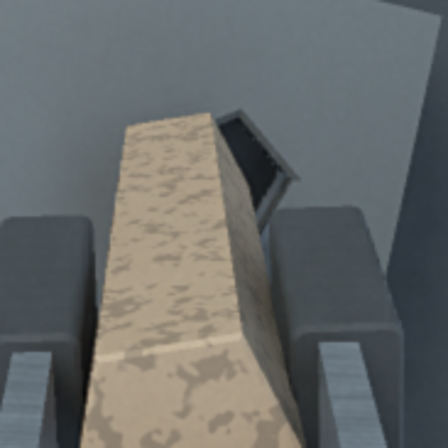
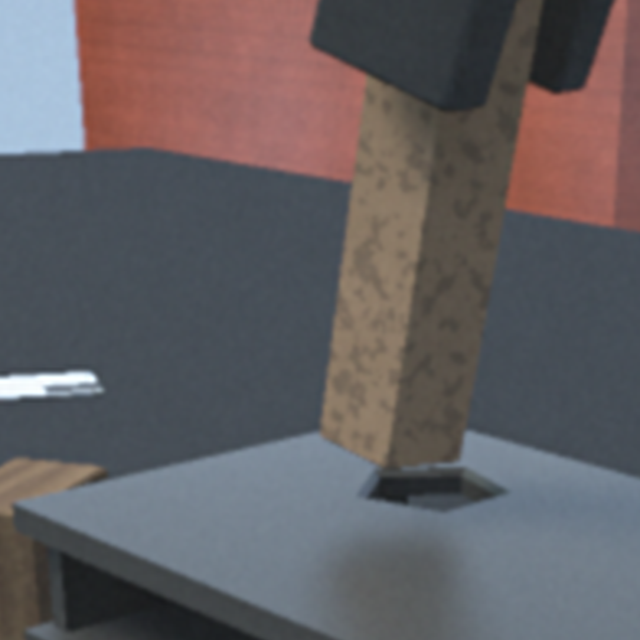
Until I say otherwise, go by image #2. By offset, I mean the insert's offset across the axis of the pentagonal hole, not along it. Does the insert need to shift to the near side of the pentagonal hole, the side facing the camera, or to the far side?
far
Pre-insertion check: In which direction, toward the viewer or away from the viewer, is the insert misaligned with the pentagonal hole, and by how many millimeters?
Toward the viewer, 5 mm
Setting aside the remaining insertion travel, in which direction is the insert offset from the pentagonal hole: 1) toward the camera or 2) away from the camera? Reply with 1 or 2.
1
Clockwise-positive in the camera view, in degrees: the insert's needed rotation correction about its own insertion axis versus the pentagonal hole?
-13°
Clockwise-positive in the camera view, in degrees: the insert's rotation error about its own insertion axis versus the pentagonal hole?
13°
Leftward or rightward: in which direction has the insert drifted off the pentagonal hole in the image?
Leftward
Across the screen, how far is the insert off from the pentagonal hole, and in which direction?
5 mm to the left
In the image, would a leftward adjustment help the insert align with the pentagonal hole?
No
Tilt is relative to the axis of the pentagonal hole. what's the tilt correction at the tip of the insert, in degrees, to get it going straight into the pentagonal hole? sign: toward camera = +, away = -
+6°
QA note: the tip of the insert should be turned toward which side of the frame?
Right
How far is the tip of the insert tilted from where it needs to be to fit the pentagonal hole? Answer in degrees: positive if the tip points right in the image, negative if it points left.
-8°
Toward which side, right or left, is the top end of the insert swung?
right
